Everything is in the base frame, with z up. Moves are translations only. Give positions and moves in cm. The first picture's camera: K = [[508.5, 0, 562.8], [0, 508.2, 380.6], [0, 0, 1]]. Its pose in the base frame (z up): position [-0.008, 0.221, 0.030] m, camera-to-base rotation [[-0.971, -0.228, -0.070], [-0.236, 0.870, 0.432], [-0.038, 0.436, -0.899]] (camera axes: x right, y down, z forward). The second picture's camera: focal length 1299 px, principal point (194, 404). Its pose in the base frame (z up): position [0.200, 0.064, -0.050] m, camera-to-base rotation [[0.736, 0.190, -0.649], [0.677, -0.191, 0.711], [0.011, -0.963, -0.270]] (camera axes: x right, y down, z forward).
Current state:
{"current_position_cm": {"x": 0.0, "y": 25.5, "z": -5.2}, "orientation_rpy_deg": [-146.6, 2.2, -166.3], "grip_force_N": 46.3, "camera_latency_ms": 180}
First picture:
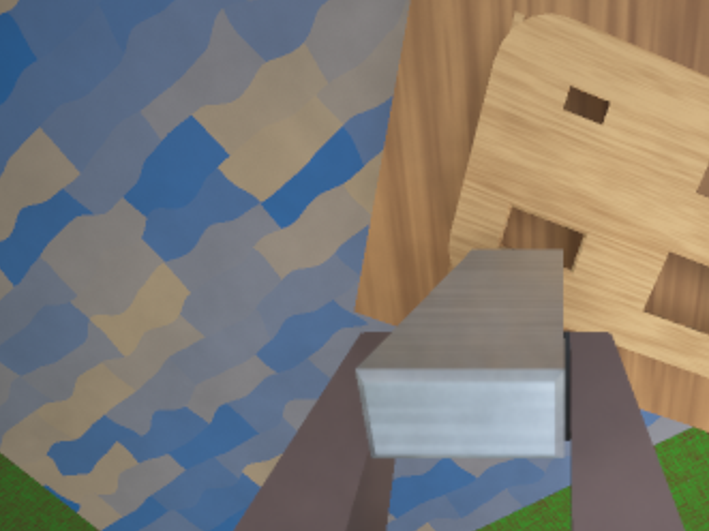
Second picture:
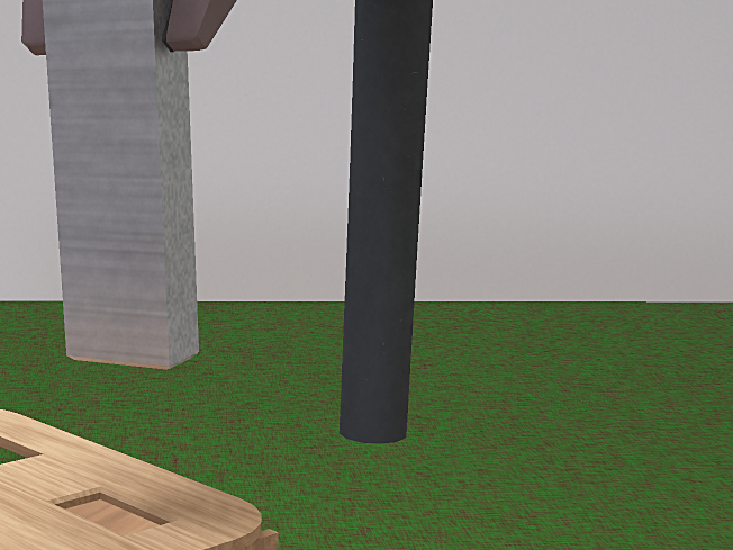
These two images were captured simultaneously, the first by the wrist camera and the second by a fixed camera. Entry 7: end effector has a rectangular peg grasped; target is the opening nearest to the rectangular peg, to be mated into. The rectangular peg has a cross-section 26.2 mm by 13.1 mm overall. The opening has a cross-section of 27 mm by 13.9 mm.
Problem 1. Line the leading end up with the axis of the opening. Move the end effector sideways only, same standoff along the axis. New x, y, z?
{"x": -0.3, "y": 25.1, "z": -5.2}
